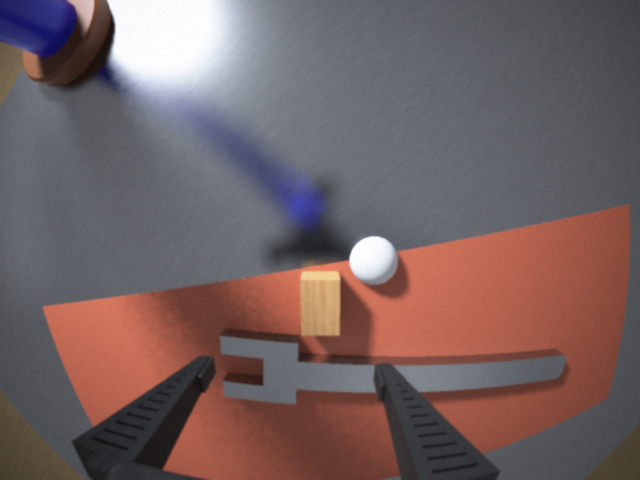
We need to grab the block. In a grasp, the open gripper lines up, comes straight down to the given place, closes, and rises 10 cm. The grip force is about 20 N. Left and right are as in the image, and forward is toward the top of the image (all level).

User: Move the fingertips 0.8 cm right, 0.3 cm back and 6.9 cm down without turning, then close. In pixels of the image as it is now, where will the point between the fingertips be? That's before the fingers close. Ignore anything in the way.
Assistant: (317, 314)

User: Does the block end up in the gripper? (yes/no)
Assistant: no

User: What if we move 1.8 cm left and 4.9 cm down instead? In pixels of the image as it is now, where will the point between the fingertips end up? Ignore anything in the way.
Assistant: (266, 322)

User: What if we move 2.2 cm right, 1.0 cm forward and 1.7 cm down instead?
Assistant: (347, 331)

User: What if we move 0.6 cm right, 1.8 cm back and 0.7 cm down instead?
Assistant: (309, 396)

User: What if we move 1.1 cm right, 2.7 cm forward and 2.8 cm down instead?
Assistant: (321, 284)
